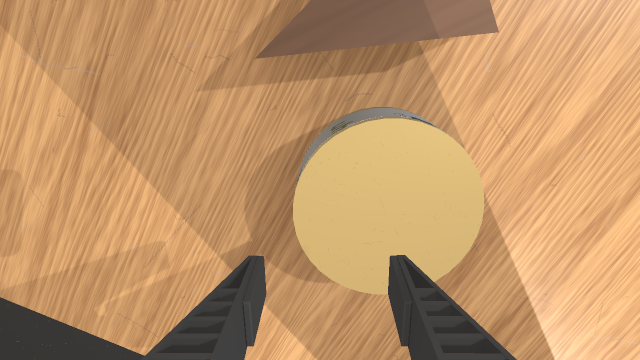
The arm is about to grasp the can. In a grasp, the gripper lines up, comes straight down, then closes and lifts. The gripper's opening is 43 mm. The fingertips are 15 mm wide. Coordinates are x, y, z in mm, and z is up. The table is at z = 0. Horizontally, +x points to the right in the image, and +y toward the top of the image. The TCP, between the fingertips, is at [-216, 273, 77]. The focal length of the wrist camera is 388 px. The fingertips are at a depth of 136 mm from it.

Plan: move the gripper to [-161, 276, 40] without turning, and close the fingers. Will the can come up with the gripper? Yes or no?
No
